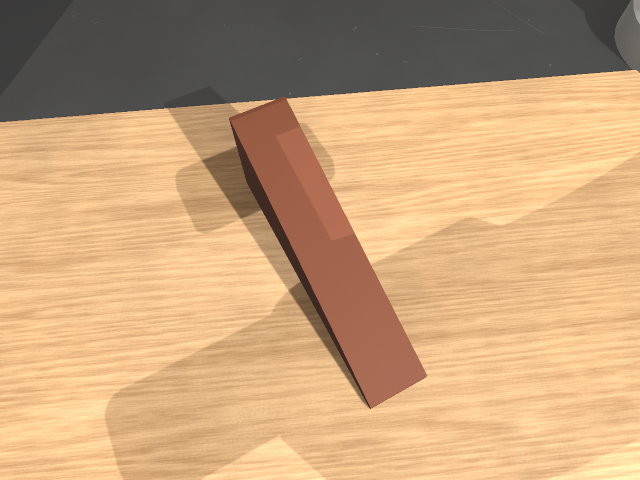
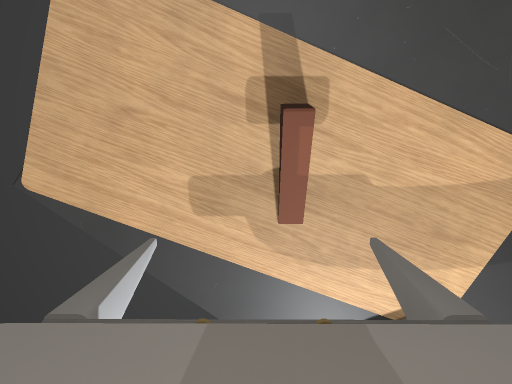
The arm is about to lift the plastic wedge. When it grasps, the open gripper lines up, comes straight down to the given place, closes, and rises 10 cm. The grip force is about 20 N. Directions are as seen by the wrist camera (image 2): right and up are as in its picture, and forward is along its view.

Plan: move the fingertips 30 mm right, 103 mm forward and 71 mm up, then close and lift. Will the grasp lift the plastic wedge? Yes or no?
Yes

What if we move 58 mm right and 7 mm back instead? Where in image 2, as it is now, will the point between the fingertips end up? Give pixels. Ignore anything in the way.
[384, 243]

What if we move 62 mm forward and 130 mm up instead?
[260, 38]
